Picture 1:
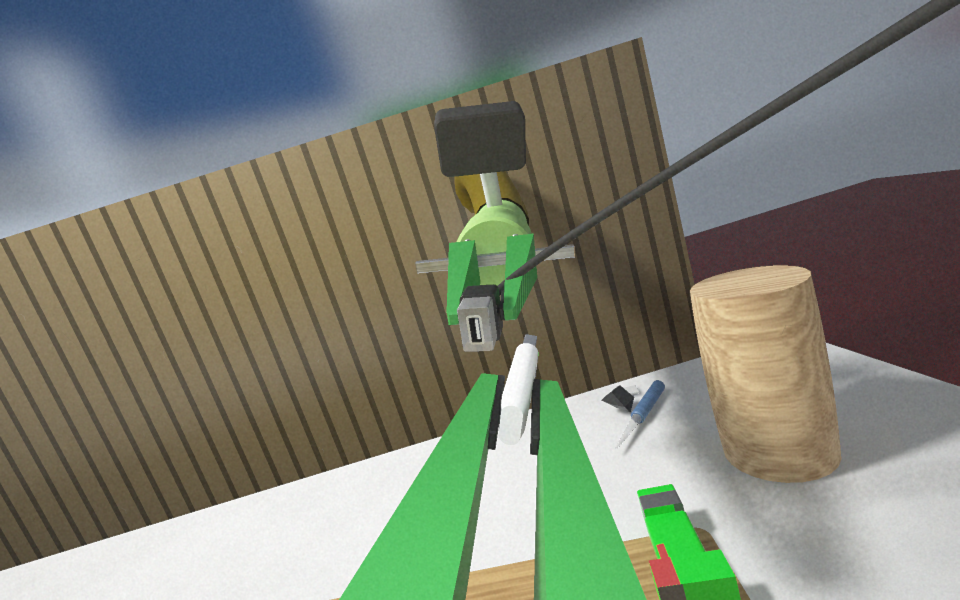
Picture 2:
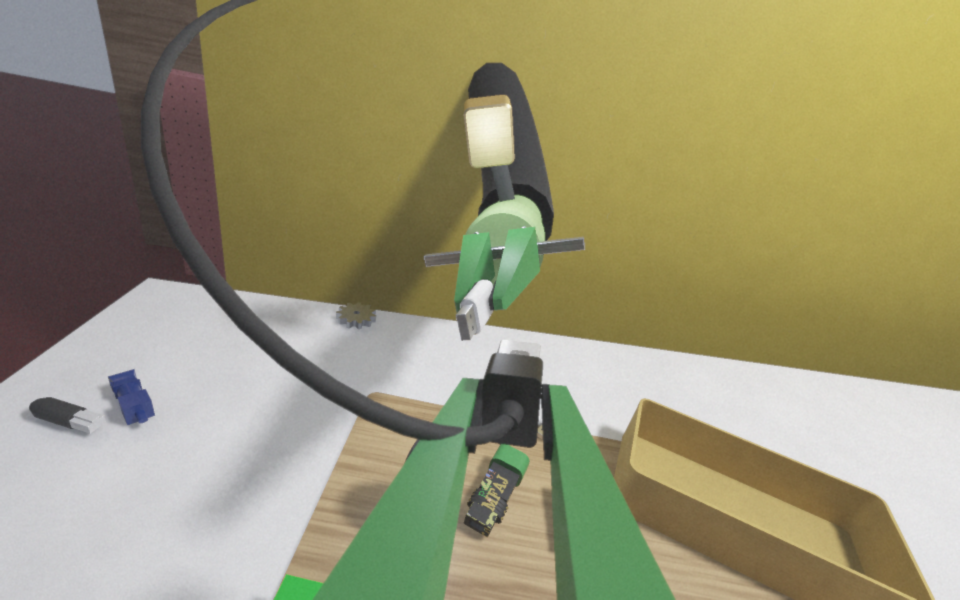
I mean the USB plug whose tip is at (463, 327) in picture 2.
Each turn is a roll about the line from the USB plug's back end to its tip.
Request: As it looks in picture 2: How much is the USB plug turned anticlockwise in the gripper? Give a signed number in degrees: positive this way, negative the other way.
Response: 2

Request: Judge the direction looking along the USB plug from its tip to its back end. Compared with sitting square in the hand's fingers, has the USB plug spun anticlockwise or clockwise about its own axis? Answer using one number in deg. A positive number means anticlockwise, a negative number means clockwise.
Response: 2
